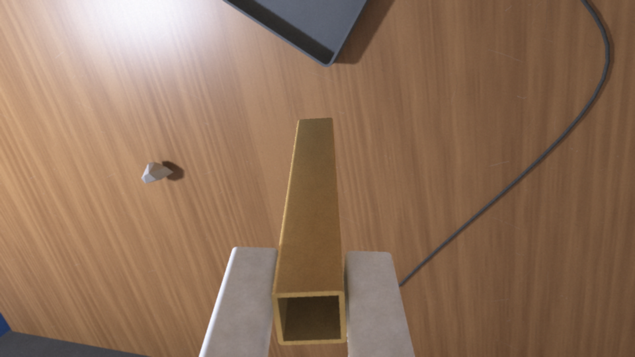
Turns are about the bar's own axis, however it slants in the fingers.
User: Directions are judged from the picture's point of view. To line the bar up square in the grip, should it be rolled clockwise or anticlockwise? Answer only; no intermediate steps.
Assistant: clockwise
